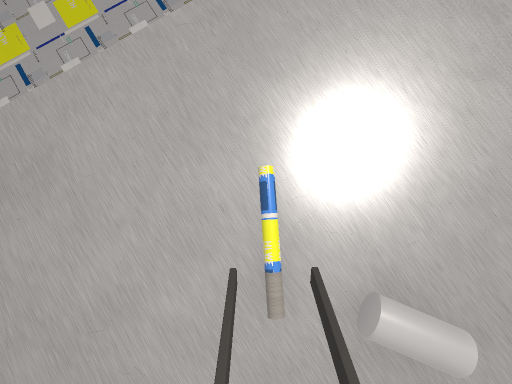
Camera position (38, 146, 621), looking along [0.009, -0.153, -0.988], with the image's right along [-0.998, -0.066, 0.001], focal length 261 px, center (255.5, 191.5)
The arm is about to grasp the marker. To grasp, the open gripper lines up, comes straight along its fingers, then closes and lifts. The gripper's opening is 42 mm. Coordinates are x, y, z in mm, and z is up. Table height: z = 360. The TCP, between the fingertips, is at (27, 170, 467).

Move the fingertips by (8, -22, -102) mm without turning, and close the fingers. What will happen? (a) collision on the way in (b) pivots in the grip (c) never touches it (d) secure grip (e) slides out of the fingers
d
